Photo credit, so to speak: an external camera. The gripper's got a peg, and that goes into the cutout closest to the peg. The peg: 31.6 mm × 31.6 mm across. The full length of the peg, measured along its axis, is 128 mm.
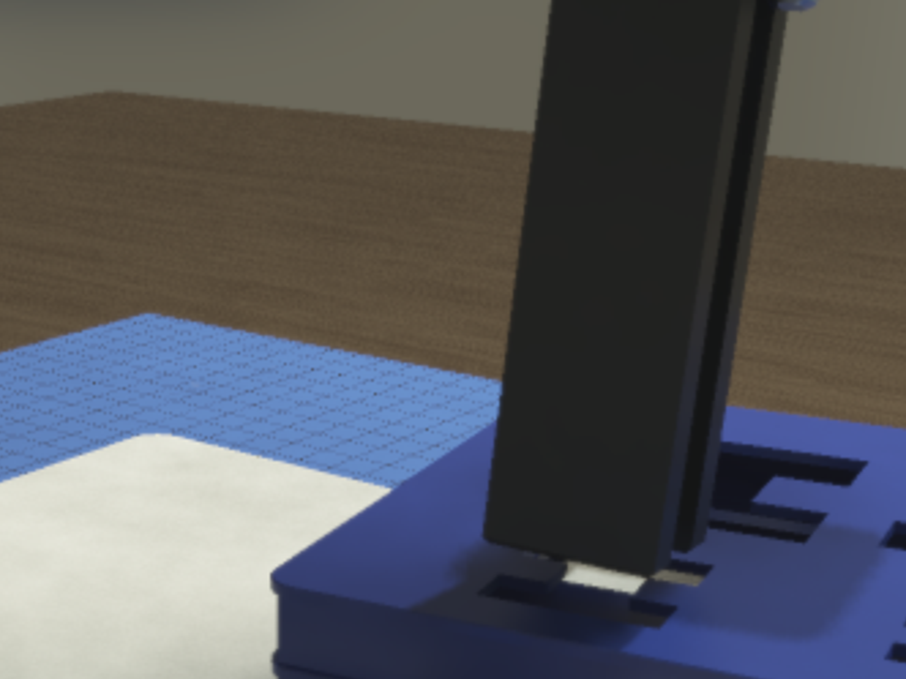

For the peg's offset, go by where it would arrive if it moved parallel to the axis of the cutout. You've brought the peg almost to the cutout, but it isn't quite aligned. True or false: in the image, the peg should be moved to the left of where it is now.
False

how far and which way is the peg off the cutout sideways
0.8 mm left

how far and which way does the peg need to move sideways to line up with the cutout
0.8 mm right

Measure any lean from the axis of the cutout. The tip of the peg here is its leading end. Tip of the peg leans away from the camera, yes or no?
No

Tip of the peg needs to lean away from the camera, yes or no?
Yes

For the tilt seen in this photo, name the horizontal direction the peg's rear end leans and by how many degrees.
Right, 5°

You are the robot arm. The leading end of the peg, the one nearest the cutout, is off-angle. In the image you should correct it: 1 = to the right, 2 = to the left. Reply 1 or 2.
1

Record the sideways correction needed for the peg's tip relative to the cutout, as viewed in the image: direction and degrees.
Right, 5°
